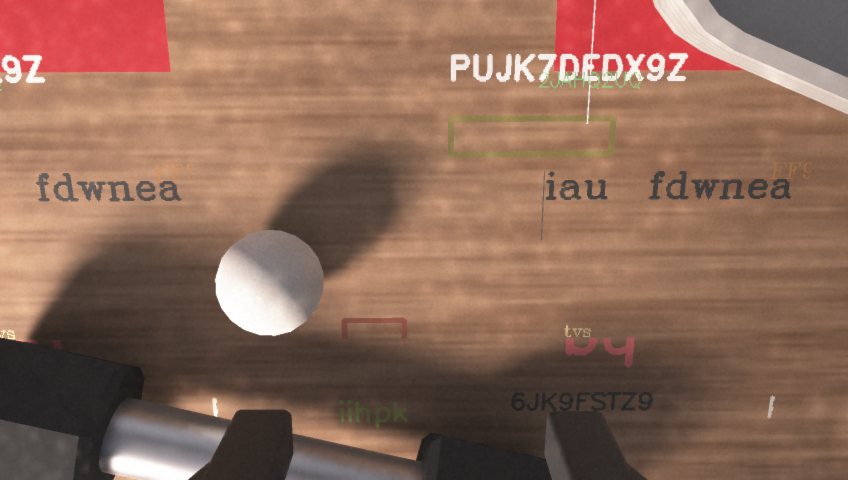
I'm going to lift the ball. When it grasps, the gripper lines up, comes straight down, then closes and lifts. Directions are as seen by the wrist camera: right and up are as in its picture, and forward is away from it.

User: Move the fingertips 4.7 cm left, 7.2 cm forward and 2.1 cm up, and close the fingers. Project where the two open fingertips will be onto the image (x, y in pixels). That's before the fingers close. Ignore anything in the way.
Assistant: (182, 293) and (343, 294)

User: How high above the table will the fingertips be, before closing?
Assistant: 2.7 cm

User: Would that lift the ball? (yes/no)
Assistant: no
